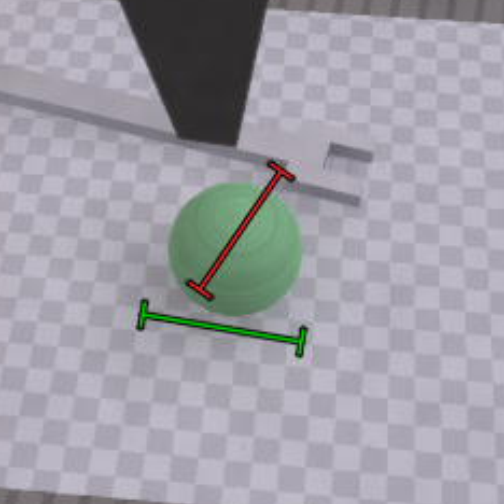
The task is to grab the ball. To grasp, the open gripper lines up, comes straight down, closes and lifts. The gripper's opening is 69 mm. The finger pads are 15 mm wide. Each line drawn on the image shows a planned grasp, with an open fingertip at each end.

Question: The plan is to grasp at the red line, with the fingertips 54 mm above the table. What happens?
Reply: It slips out of the fingers as they lift.
